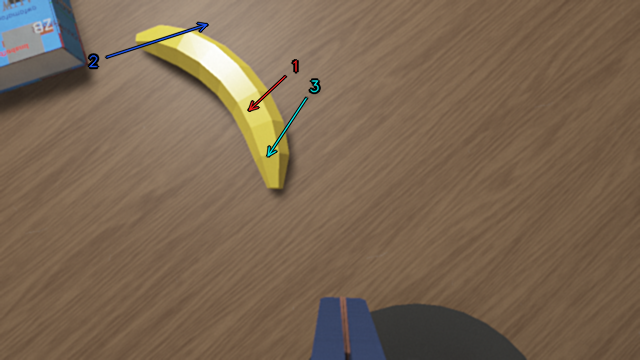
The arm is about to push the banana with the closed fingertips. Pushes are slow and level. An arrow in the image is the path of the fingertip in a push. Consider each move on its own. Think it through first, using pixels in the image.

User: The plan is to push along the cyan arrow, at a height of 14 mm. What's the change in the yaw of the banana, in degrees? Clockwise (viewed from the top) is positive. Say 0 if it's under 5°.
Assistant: Center of mass: (226, 87)
Path: (306, 98) to (268, 155)
Looking along the push, its line passes 54 mm left of the center of mass.
Pushing on the left turns it clockwise.
Answer: 15

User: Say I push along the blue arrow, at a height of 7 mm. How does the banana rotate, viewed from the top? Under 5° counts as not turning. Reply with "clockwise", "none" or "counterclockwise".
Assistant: Center of mass: (226, 87)
Path: (106, 57) to (206, 24)
Looking along the push, its line passes 57 mm left of the center of mass.
Pushing on the left turns it clockwise.
Answer: clockwise
